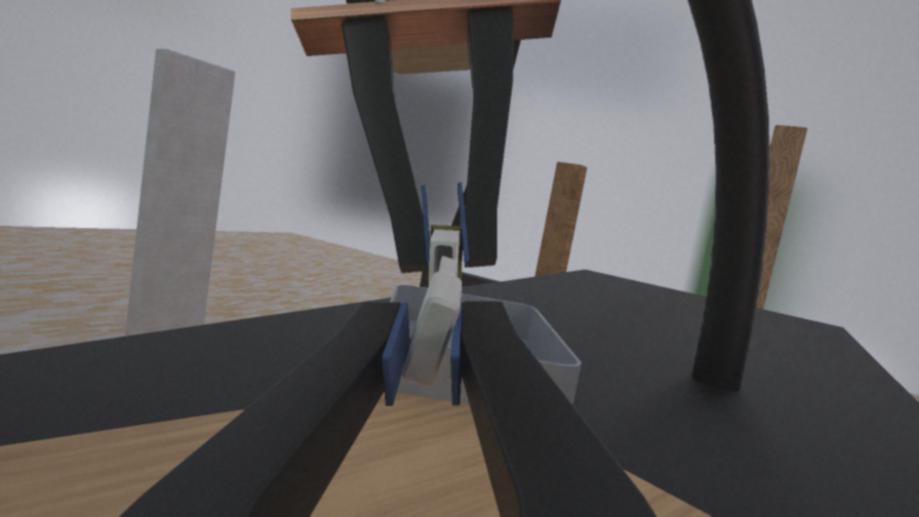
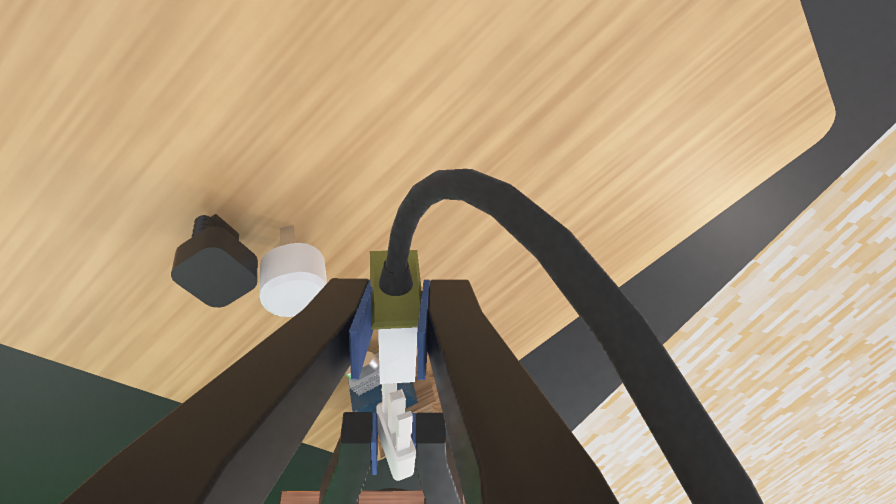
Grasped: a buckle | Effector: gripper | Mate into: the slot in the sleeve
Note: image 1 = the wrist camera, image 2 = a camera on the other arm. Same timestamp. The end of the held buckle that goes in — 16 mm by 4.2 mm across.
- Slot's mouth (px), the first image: (442,273)
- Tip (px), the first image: (441,281)
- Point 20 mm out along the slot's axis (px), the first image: (439,289)
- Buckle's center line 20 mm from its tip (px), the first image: (436,308)
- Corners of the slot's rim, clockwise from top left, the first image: (434,244), (453,245), (450,301), (432,300)
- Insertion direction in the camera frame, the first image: [0.03, -0.18, 0.98]
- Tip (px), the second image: (396,395)
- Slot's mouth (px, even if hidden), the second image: (395,349)
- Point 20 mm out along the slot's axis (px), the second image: (395,392)
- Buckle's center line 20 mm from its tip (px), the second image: (395,425)
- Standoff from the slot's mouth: 18.9 mm
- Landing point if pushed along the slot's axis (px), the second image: (397,355)
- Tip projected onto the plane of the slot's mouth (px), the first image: (444,267)
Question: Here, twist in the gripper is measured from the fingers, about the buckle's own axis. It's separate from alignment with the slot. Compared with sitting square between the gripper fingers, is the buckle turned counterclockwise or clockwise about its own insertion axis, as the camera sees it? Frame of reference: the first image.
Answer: Clockwise
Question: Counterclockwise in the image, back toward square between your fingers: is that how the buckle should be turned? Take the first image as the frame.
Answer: Yes
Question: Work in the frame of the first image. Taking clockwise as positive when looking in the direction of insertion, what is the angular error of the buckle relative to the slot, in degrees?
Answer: 16.5°
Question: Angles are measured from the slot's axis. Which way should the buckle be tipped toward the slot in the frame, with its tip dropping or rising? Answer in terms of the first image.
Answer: dropping
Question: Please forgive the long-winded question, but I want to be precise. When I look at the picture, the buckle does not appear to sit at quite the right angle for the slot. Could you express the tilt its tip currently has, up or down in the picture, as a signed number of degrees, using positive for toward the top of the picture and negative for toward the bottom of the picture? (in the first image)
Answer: +5.2°
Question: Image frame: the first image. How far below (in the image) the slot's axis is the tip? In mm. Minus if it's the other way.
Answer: -1.7
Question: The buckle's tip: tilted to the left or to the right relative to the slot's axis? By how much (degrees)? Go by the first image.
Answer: 0.7° right
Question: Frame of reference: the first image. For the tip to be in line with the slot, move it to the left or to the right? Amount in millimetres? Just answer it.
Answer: 0.5 mm left
